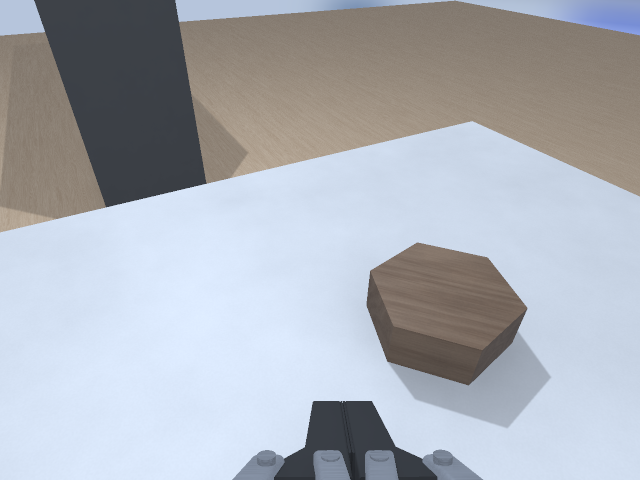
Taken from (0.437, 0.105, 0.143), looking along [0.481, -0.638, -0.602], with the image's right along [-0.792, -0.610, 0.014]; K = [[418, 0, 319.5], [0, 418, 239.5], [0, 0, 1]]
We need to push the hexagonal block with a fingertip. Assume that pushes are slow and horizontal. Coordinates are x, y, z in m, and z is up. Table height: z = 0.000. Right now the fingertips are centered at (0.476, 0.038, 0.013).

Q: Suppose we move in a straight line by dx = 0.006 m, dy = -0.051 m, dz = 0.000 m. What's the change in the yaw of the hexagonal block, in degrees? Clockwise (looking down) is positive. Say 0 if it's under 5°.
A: 7
